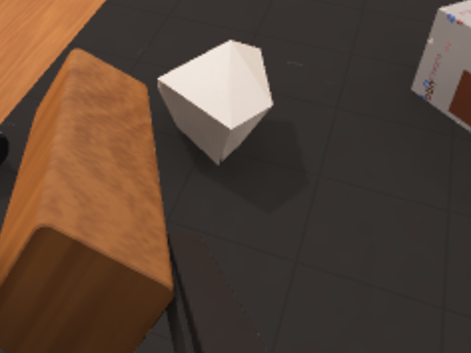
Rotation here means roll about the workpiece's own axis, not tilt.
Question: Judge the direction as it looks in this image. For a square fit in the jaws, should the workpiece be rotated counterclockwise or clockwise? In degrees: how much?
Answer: 29° counterclockwise
